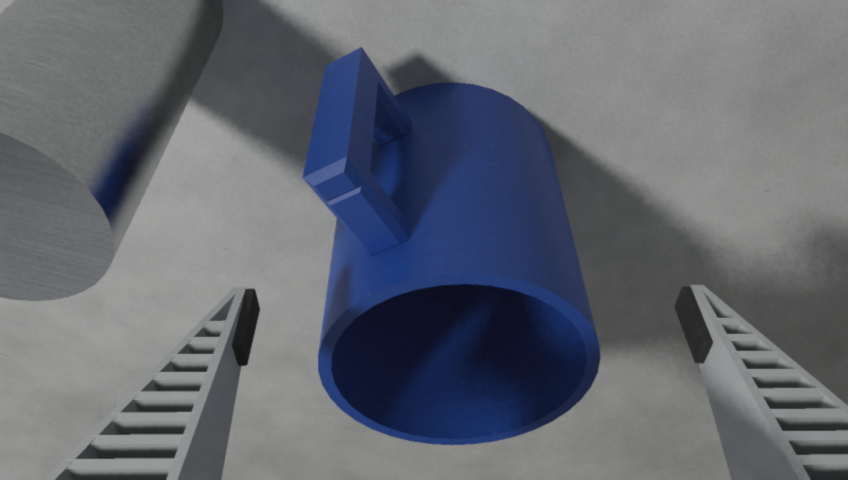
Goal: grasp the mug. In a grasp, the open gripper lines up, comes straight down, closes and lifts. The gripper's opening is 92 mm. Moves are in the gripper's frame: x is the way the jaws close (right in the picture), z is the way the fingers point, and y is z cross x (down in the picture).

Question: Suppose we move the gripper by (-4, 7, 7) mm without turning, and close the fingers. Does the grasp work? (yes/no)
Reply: no

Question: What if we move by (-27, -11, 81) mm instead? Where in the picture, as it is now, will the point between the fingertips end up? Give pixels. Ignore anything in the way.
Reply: (363, 69)

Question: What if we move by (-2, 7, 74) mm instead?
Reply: (446, 133)

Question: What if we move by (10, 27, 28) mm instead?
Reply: (495, 288)

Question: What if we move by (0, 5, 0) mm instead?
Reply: (466, 313)
